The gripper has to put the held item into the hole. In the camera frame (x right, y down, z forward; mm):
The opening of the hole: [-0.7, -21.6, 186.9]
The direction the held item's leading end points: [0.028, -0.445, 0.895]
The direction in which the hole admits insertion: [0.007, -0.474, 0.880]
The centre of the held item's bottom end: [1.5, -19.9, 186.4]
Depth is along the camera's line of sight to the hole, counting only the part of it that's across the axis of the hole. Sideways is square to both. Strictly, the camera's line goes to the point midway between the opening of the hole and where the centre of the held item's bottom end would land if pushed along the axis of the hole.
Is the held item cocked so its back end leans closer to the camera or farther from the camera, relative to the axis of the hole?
Closer
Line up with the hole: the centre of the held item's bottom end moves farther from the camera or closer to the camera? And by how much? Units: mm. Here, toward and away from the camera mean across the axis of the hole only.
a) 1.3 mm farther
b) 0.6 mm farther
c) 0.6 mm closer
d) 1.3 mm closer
d
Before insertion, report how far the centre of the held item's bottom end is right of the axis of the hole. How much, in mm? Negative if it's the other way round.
2.2
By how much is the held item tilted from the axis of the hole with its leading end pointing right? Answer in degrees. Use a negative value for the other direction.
1.2
